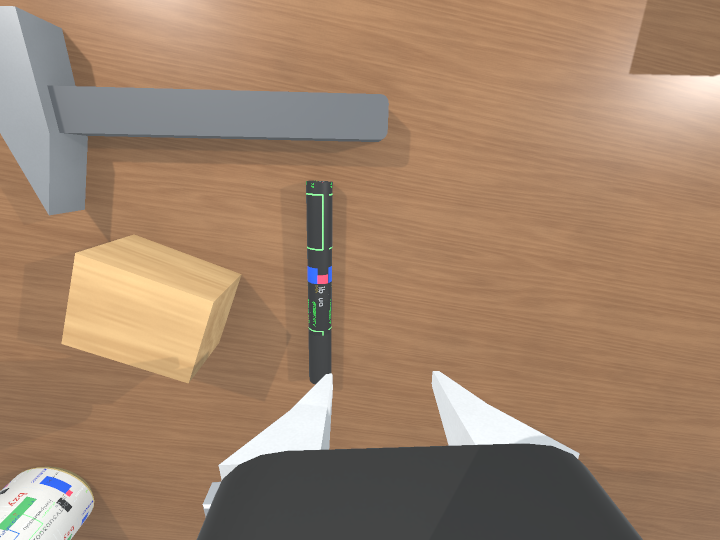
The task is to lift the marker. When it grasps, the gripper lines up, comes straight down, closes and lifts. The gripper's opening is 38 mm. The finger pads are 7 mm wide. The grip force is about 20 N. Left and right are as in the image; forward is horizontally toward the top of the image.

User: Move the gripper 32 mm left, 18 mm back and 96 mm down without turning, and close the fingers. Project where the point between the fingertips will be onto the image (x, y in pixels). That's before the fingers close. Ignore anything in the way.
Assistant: (322, 311)

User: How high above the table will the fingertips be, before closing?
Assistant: 8 mm

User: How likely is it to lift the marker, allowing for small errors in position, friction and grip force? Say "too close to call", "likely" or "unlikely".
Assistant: likely
